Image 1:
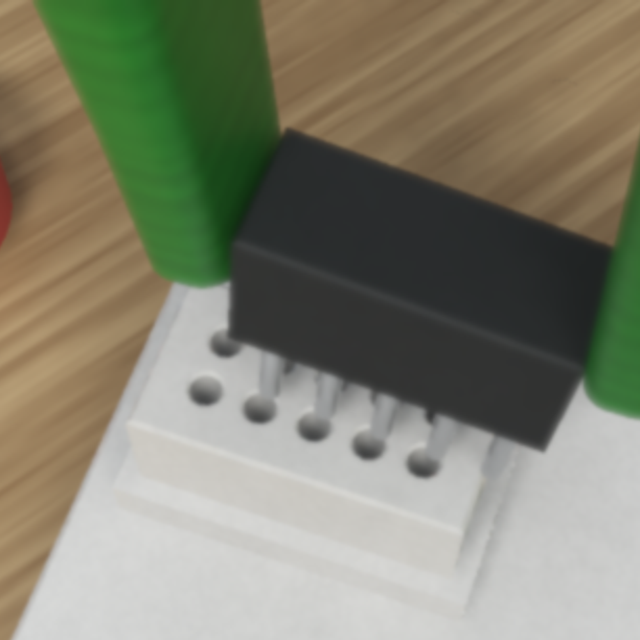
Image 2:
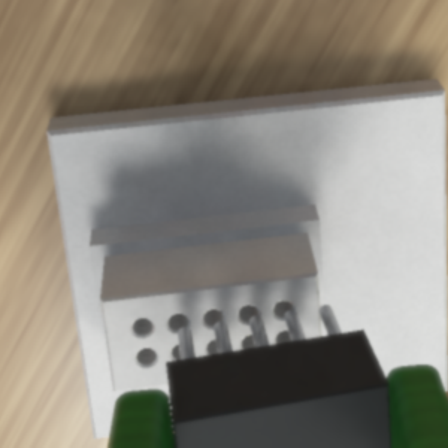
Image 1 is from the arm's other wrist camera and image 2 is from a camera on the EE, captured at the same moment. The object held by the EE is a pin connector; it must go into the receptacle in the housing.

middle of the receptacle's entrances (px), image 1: [324, 400]
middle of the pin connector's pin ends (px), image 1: [390, 405]
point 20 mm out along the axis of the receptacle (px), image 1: [325, 281]
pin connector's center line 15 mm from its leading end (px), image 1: [415, 312]
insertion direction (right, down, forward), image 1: [-0.07, 0.34, 0.94]
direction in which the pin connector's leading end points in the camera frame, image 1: [-0.15, 0.38, 0.91]
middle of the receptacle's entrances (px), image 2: [215, 334]
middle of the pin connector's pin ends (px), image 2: [257, 337]
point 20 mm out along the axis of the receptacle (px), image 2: [222, 427]
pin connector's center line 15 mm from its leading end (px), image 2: [274, 398]
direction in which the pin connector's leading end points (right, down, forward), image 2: [-0.20, -0.26, 0.95]
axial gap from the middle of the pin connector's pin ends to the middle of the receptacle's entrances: 2.6 mm
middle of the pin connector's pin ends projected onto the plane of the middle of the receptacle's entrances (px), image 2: [255, 327]
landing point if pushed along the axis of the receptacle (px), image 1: [388, 418]
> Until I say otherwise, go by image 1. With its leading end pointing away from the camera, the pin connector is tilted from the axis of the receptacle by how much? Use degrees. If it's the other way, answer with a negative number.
-2
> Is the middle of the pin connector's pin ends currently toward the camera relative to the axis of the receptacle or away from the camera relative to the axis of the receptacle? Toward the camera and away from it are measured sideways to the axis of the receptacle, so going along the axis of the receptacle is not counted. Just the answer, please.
toward
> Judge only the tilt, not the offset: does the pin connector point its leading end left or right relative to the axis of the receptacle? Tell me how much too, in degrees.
left, 5°
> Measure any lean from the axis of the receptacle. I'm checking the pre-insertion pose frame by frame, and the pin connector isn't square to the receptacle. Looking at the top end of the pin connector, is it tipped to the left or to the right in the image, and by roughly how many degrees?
To the right, about 5°
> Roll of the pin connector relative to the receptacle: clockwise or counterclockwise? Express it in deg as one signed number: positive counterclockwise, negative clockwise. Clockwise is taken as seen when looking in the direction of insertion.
0
